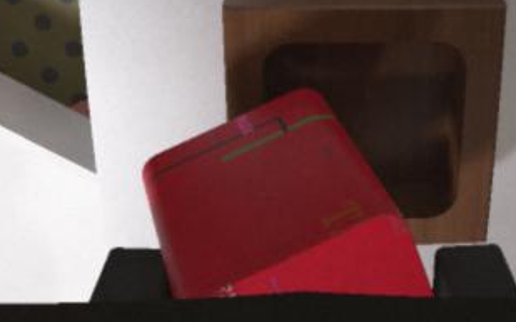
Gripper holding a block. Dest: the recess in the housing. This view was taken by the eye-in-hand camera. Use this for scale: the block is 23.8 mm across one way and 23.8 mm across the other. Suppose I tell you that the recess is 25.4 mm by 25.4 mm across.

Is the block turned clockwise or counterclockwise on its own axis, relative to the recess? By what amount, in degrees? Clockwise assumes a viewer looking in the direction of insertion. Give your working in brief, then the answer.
Across its leading end, its midline runs from (173,233) to (345,153)
Matched to the recess, that would run from (165,208) to (349,178)
So it's rolled about 20° counterclockwise
Answer: counterclockwise, 20°
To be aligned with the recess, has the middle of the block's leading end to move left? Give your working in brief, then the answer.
Leading end at (259,194), recess at (363,135)
Gap along the axis ≈ 4.9 mm
Pushed straight in, it lands at (261,175)
Its miss has a component of 102.5 px left
Scale that way ≈ 7.82 px/mm
Offset = 102.5 / 7.82 = 13.1 mm
Answer: no
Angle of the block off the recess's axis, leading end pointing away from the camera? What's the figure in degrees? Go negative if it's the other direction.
-5
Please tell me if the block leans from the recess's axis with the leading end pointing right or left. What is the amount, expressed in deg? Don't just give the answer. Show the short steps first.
Leading end at (259,194)
10 mm back along its center line: (281,242)
If it were straight, that would be at (254,238)
The difference has a component of 26.3 px right
At about 8.72 px/mm, that's 26.3 / 8.72 = 3.0 mm
Its back end leans asin(3.0 / 10) = 17° that way, so its leading end points left
Answer: left, 17°
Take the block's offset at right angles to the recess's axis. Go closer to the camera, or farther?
Closer.
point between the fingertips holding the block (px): (305,283)
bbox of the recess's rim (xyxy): [260, 41, 468, 220]
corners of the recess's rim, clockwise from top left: (260,42), (468,41), (456,217), (266,220)
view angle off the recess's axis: 27°
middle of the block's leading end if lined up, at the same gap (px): (365,153)
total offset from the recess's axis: 14.3 mm
